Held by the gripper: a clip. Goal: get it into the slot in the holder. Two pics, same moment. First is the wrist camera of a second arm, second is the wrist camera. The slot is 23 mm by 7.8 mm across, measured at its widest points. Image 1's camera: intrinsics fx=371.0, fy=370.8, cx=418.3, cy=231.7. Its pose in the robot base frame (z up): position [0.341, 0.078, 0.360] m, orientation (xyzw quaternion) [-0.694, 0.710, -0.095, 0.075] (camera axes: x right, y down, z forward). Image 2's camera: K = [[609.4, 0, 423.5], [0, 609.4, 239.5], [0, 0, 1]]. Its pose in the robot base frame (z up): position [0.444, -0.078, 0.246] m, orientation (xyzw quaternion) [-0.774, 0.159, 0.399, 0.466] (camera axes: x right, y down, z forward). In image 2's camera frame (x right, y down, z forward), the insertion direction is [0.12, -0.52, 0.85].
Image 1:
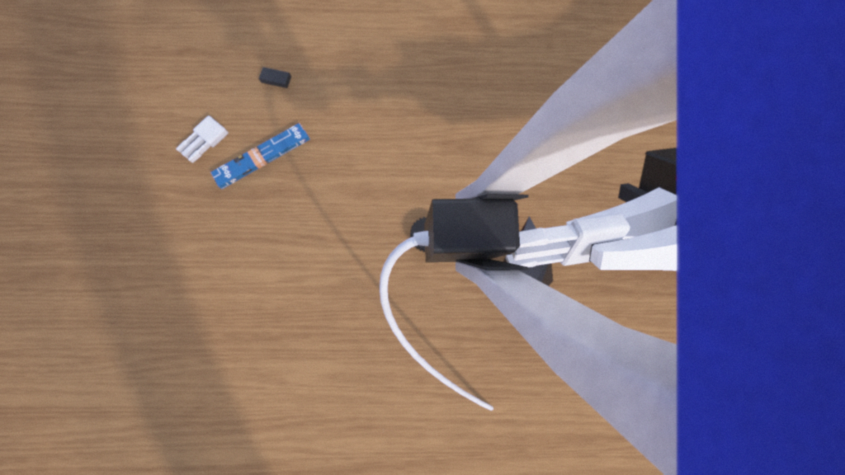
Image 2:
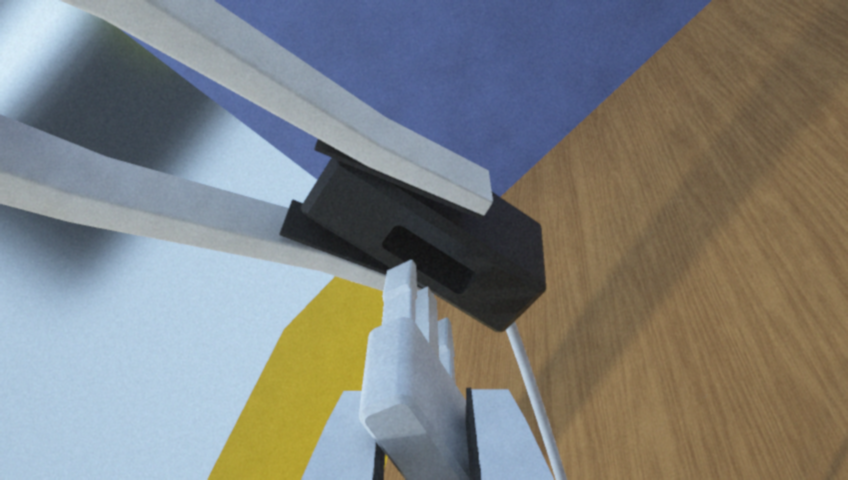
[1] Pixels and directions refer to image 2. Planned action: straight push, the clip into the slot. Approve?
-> No. Tilt the clip's rear end 7° to the left and 5° further from the camera, pivoting on its tip. Roll it 28° anticlockwise, as seen from its rear end. Shift the clip 6.4 mm nearer to the camera. Then guide it straight in.
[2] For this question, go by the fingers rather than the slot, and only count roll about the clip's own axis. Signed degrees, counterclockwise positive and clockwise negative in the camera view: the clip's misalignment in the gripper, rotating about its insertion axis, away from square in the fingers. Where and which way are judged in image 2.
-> 27°
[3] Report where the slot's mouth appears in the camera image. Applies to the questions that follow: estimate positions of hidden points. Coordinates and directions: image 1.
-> [498, 237]
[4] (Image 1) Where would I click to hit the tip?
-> [512, 251]
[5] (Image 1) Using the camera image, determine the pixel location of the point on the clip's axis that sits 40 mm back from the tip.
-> [598, 238]
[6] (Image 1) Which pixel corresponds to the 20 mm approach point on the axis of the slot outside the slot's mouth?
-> [544, 236]
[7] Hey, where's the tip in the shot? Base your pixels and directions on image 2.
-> [419, 298]
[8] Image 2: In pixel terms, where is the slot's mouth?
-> [429, 260]
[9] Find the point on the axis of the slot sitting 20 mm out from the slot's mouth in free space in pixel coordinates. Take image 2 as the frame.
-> [418, 314]
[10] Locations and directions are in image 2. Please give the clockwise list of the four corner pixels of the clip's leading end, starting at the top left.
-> [386, 271], [412, 259], [451, 323], [427, 334]
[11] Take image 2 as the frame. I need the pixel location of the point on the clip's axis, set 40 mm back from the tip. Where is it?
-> [419, 426]
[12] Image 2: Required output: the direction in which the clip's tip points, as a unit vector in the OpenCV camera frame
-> [0.00, -0.46, 0.89]
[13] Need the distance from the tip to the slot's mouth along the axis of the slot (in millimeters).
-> 6.4 mm
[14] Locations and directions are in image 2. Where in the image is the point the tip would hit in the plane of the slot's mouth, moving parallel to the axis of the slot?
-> [423, 282]
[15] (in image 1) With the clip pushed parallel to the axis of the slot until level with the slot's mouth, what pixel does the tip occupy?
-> [497, 251]
